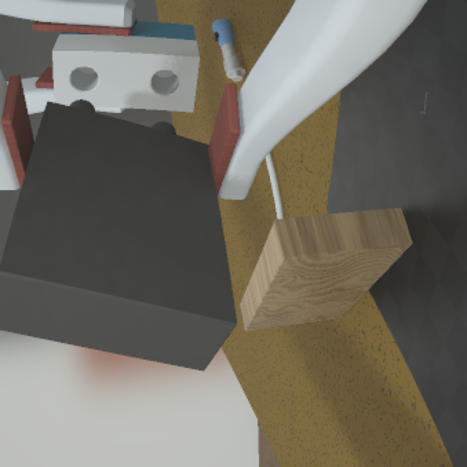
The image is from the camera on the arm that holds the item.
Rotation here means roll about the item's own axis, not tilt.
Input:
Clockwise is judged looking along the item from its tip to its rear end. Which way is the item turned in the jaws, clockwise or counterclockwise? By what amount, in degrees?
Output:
Counterclockwise, 15°

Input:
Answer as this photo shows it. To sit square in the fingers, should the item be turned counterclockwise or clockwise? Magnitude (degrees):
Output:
Counterclockwise, 15°
